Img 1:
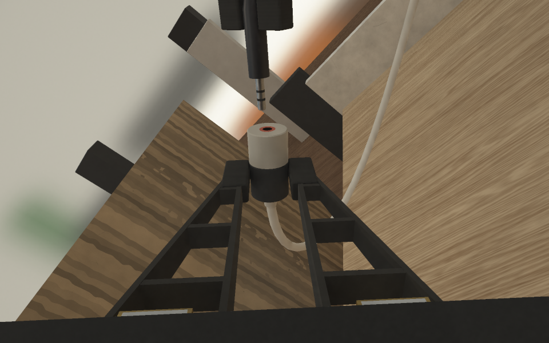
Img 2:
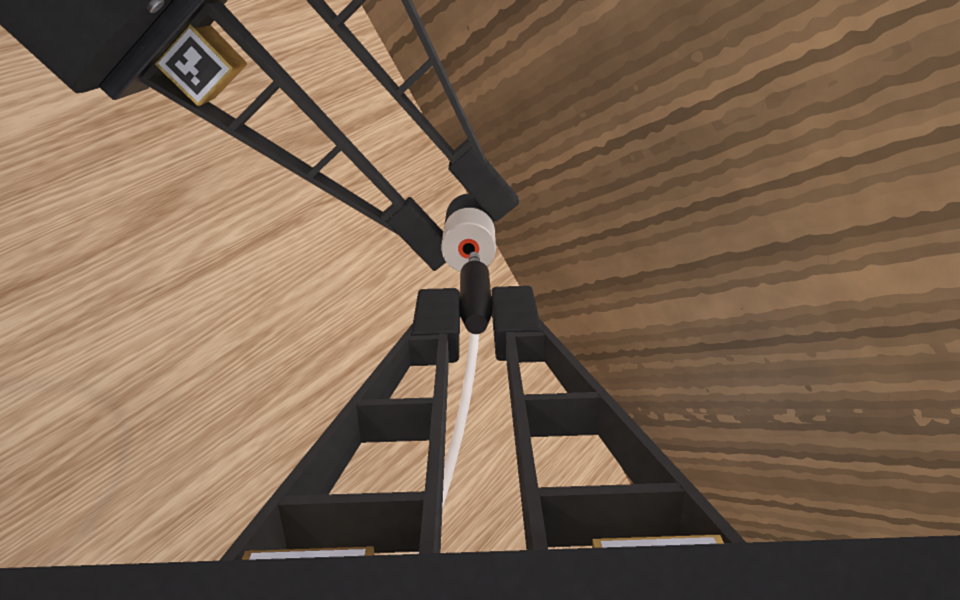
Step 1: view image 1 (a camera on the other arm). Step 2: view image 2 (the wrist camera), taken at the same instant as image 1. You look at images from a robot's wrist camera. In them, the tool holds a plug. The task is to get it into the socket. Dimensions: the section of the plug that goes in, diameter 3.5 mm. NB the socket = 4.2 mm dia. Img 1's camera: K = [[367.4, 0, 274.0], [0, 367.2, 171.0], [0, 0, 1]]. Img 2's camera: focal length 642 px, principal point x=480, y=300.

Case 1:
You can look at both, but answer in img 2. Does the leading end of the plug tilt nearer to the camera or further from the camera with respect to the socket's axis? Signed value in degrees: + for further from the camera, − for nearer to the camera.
+2

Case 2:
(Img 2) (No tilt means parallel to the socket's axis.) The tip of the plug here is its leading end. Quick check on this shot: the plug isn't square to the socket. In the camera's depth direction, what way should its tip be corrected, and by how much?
Toward the camera, 2°

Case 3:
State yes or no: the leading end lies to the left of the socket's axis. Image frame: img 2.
No

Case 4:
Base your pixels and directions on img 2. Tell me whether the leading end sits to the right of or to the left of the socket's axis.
Right

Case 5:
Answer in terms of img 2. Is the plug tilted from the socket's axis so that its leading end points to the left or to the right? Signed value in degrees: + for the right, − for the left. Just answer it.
-1

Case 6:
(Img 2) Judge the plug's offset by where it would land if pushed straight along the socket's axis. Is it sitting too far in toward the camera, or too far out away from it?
Too far in toward the camera

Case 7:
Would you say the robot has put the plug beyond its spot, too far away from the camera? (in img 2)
No
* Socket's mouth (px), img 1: x=267, y=129
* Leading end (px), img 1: x=262, y=109
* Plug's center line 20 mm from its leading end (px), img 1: x=258, y=61
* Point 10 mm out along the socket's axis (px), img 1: x=266, y=106
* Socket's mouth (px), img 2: x=468, y=248
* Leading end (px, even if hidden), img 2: x=474, y=256
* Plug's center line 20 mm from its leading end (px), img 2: x=475, y=282
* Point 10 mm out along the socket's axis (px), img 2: x=468, y=260
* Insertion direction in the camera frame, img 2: [0.00, -0.45, 0.89]
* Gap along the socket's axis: 8.4 mm
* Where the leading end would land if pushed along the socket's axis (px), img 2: x=474, y=246
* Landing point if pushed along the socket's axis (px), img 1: x=262, y=128

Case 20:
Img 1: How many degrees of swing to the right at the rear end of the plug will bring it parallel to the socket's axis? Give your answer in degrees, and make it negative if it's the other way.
+2

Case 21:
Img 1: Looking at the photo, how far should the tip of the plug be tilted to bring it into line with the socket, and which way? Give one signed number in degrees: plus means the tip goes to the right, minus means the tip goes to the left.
-2°
